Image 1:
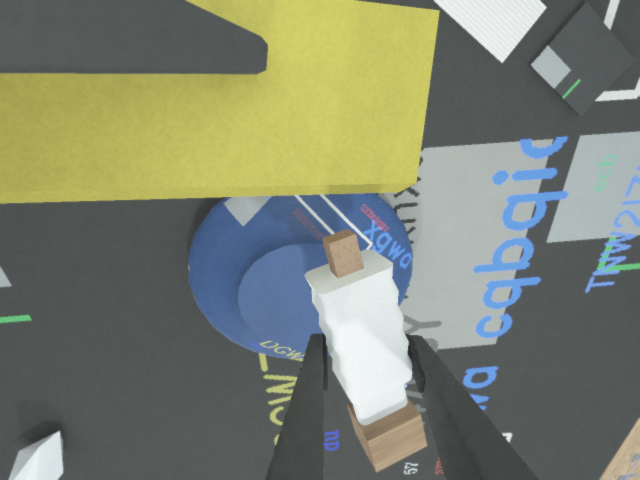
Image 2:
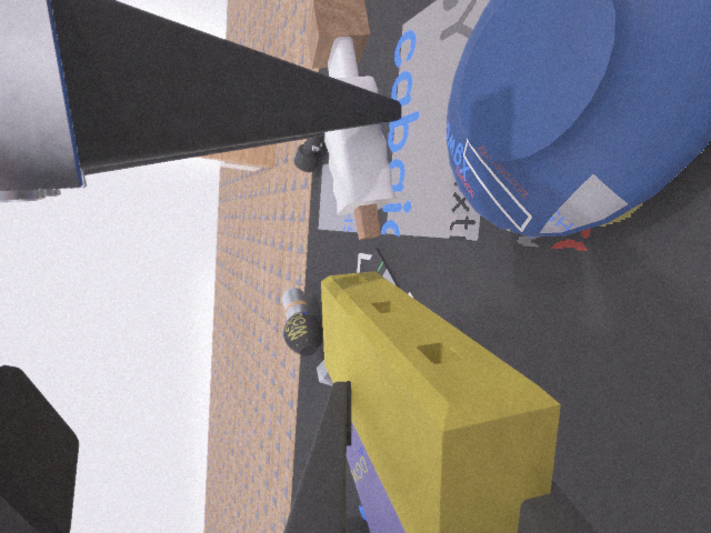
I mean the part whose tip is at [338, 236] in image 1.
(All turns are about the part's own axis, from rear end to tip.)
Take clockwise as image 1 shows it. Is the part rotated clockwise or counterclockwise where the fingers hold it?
Counterclockwise
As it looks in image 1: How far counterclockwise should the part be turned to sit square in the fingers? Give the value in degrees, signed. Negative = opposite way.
-19
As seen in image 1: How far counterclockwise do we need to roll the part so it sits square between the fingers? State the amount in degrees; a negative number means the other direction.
-19
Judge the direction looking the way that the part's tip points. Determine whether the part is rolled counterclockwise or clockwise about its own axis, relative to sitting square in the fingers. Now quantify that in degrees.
Clockwise, 19°
